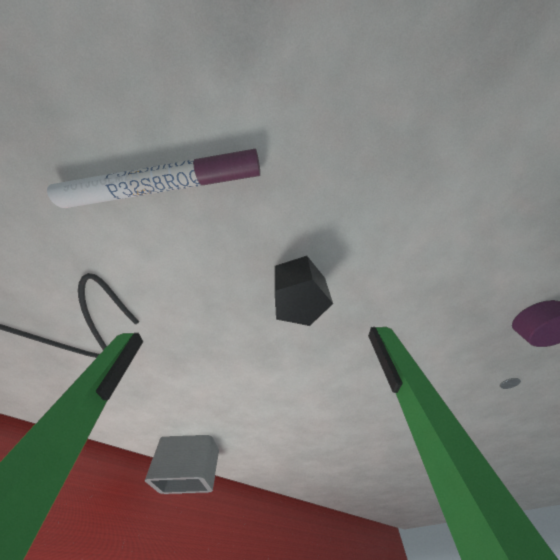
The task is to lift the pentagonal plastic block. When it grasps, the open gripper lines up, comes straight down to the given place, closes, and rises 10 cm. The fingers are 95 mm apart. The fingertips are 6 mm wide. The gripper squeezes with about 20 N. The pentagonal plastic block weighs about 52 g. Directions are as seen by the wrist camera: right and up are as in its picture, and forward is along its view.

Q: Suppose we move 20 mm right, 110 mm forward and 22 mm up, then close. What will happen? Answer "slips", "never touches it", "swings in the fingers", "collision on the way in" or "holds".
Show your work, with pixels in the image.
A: Open fingertips: (238, 282) and (343, 279)
Their height above the table: 6 mm
Way in: clear.
The fingers overlap it by 31 mm from their tips.
Width at the pads: 45 mm
Once gripped, the pads press on it head-on.
Weight: about 52 g
Center of mass: (299, 290), 5 mm horizontally from the middle of where it's gripped
The pads can hold that.
Answer: holds

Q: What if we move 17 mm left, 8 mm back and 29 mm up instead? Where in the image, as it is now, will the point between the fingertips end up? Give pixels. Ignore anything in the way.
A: (208, 263)

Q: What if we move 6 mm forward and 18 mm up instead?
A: (258, 289)

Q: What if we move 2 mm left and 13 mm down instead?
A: (251, 364)

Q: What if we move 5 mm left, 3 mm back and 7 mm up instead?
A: (242, 318)
